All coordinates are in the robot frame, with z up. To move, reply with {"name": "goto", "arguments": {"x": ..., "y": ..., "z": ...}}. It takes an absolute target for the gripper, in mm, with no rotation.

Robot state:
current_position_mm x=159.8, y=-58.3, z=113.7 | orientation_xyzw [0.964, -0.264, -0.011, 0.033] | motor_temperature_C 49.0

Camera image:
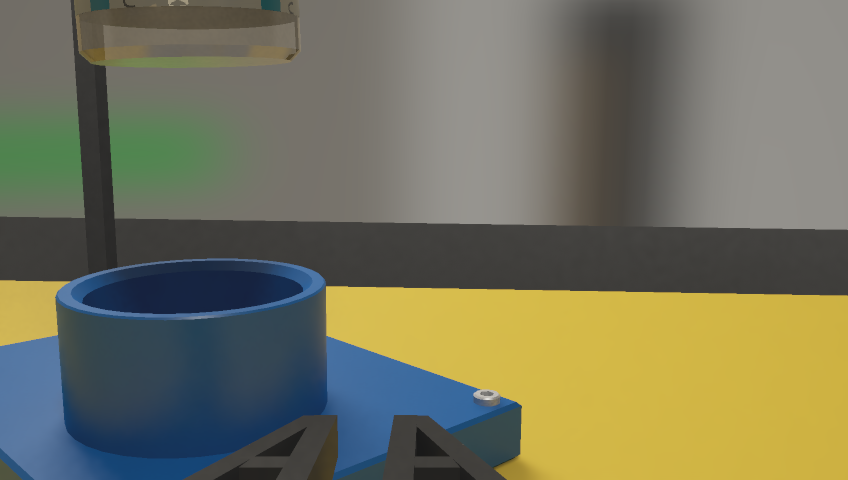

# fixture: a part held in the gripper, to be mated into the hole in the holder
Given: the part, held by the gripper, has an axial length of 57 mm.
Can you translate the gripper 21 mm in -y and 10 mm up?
{"name": "goto", "arguments": {"x": 159.8, "y": -79.3, "z": 123.7}}
